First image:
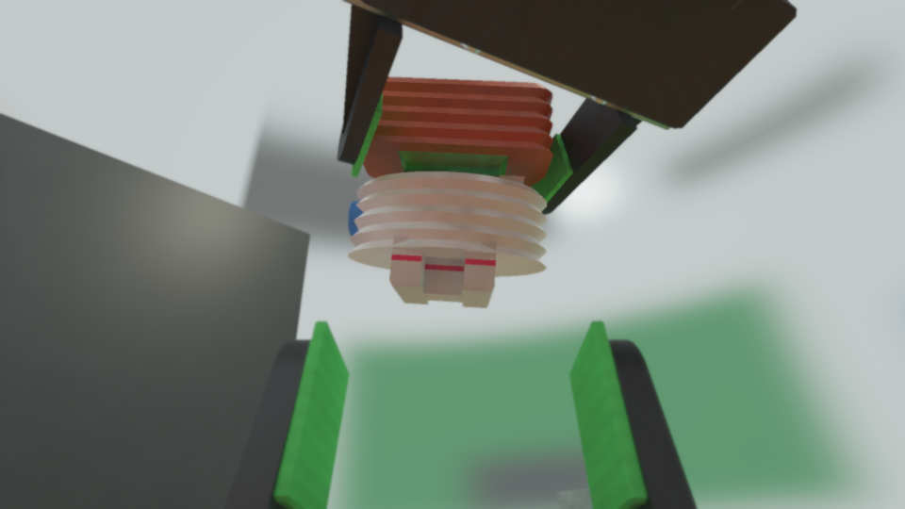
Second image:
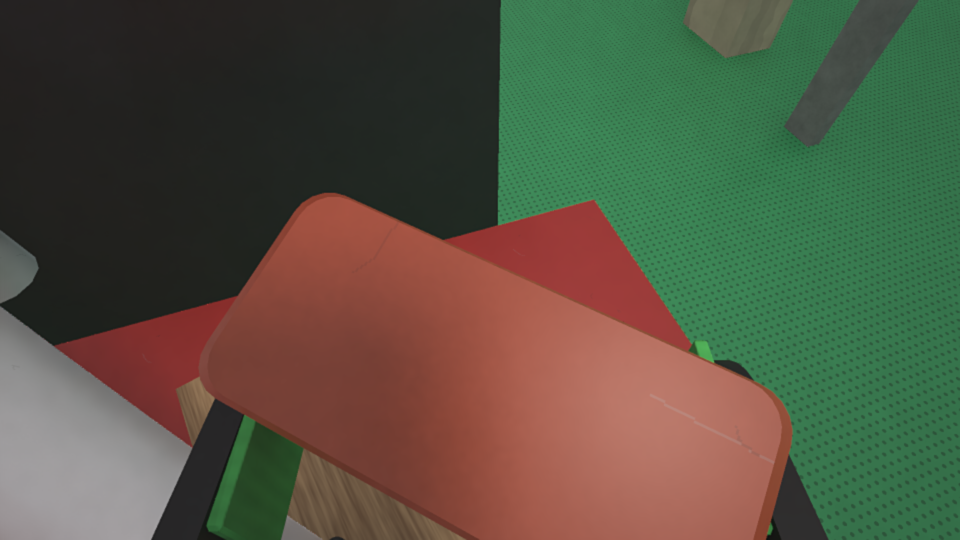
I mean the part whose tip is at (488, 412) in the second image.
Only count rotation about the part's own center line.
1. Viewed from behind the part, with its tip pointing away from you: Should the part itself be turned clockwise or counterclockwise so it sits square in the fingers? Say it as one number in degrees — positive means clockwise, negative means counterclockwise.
-26

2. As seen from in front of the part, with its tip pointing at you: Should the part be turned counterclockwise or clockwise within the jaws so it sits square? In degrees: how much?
clockwise, 26°
